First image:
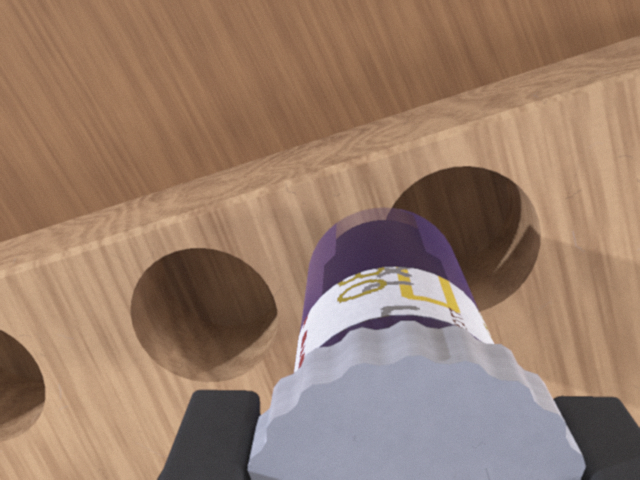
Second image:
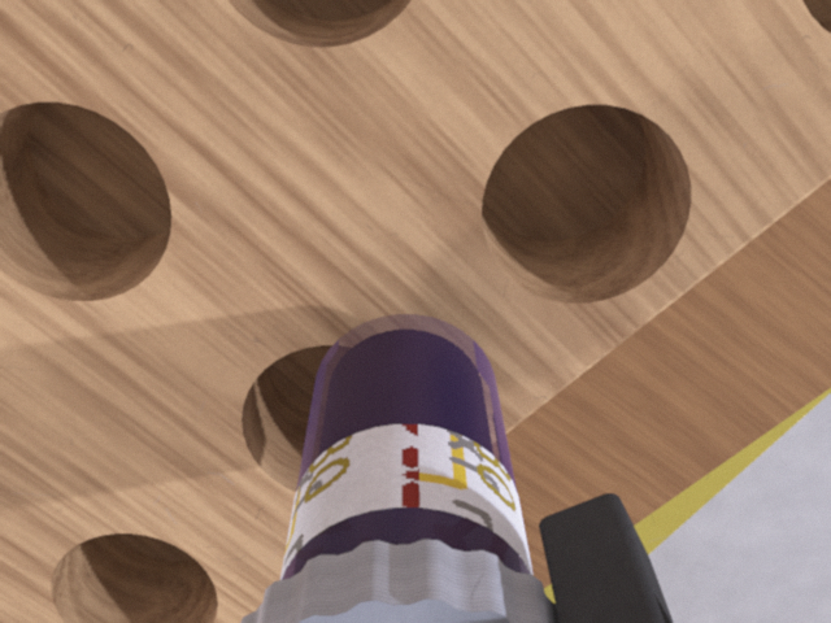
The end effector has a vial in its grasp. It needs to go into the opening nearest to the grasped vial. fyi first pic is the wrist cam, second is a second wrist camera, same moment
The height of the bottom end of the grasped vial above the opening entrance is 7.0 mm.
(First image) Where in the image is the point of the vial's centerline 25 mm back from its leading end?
(390, 338)

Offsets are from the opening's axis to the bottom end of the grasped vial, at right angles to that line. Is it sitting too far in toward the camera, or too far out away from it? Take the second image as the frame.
Too far in toward the camera

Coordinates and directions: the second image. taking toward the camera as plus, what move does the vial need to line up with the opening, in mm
-11.9 mm

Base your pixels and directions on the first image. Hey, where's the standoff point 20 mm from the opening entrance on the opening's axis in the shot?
(479, 282)

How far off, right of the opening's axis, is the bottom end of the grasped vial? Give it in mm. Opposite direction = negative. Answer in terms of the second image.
11.2

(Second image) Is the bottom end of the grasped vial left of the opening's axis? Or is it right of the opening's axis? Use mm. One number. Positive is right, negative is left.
11.2

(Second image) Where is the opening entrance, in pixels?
(334, 426)

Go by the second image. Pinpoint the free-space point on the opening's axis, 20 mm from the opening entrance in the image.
(324, 501)

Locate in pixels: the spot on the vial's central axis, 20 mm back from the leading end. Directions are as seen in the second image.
(406, 468)

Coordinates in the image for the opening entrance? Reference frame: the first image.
(460, 243)

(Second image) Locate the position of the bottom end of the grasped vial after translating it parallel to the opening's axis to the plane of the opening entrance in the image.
(405, 369)

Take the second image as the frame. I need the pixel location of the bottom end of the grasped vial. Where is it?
(405, 392)

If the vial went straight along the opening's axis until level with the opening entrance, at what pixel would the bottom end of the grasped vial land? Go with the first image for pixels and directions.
(380, 263)

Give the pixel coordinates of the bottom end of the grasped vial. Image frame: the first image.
(381, 276)
